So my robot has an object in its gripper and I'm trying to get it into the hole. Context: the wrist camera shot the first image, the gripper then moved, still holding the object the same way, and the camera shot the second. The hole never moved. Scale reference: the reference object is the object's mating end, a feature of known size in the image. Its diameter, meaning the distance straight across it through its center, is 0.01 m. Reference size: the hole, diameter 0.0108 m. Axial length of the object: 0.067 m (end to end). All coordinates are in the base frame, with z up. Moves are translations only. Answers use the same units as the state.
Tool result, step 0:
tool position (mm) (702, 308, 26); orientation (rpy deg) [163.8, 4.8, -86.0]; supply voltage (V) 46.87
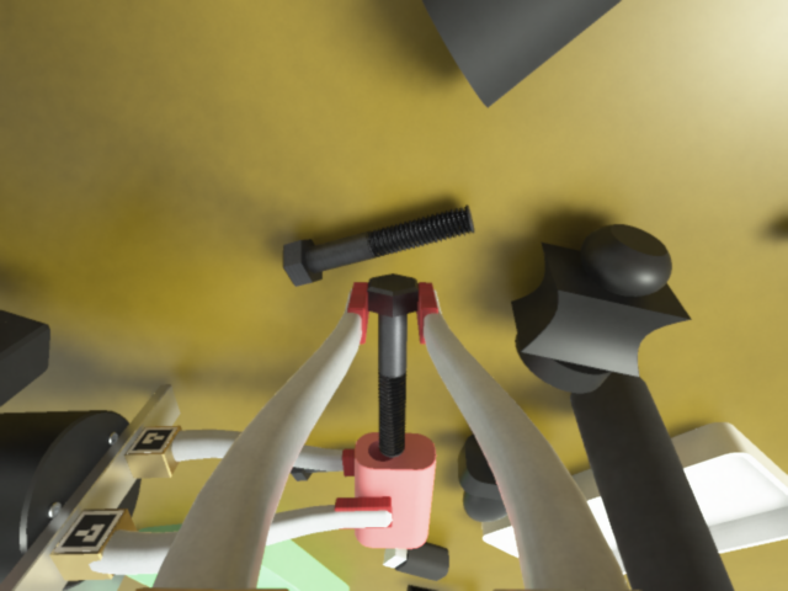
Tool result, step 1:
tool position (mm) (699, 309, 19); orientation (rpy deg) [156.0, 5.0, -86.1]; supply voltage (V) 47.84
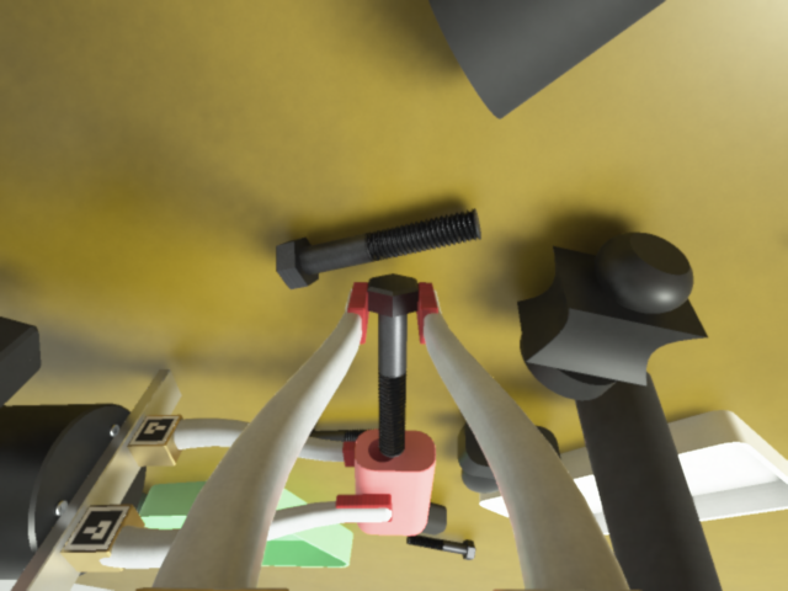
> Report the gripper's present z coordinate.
19 mm
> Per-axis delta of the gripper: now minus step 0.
(-3, 1, -7)
